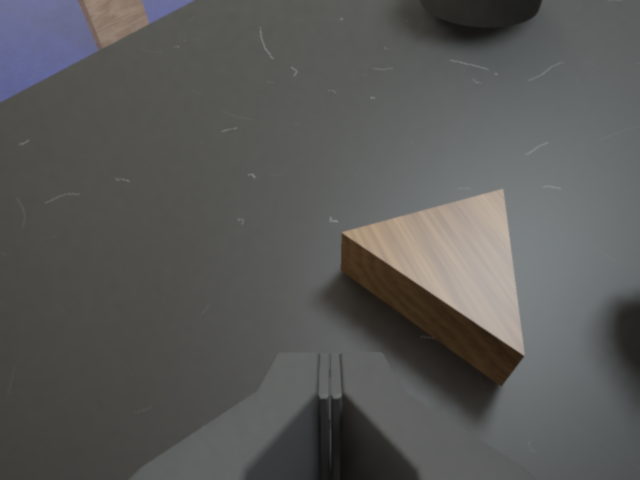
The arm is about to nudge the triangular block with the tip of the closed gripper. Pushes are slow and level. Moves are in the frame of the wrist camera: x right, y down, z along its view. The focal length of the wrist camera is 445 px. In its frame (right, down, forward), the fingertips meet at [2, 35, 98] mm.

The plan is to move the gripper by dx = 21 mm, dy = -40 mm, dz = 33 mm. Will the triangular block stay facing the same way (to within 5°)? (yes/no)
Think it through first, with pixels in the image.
The push goes from [330, 400] to [398, 223].
In the image, it goes mostly up.
The center of mass is at [446, 270]. Projected to the push's height, it's at [449, 260].
The push's line passes left of the center of mass.
Pushing up, left of the center of mass, turns it clockwise.
Answer: no

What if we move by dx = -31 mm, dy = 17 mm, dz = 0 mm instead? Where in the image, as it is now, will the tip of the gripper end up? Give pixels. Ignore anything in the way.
[187, 478]

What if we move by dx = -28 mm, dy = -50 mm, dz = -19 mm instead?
[176, 158]
